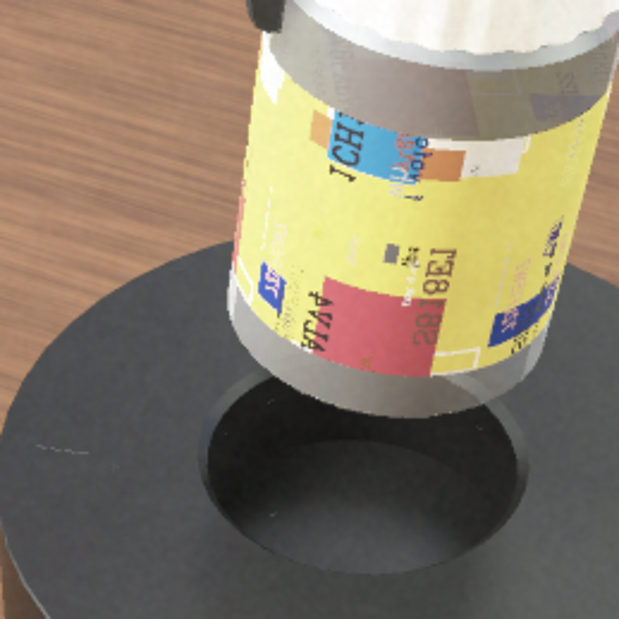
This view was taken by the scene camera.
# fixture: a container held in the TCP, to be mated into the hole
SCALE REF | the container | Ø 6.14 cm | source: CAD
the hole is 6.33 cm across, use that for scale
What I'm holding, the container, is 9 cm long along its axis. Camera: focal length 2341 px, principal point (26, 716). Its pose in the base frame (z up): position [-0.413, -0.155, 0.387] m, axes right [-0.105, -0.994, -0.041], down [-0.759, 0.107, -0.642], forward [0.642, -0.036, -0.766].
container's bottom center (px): (384, 319)
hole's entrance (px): (362, 455)
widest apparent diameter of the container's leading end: 296 px
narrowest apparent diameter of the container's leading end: 183 px
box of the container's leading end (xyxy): [237, 230, 532, 416]
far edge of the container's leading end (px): (392, 231)
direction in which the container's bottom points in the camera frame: [-0.04, 0.66, 0.75]
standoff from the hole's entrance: 33.6 mm
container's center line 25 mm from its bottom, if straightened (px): (394, 216)
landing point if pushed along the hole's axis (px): (371, 446)
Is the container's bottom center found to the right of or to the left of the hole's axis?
right
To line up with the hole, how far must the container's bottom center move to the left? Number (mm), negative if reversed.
1.8
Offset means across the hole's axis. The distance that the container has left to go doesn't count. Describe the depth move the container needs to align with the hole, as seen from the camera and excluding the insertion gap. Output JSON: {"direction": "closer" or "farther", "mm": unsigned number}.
{"direction": "closer", "mm": 2.9}
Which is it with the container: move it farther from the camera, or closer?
Move it closer to the camera, 2.9 mm.
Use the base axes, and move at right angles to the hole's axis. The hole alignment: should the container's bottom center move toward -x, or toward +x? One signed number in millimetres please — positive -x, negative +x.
2.3
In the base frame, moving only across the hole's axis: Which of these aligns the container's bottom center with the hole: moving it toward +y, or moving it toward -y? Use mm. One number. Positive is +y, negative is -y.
2.5
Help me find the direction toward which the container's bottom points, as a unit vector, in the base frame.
[-0.02, 0.08, -1.00]
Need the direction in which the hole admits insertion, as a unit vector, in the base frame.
[0.00, 0.00, -1.00]
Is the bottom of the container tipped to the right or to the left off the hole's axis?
left
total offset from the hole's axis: 3.4 mm
